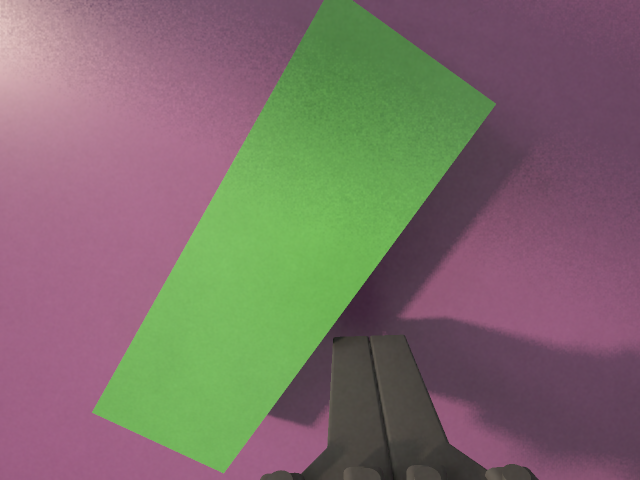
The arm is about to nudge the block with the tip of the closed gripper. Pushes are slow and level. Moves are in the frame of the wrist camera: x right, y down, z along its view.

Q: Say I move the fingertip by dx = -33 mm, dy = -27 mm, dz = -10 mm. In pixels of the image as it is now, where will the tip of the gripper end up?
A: (250, 280)

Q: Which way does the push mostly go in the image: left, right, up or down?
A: left

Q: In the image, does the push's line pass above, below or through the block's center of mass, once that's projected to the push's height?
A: Below it

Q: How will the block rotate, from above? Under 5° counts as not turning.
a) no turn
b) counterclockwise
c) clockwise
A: c
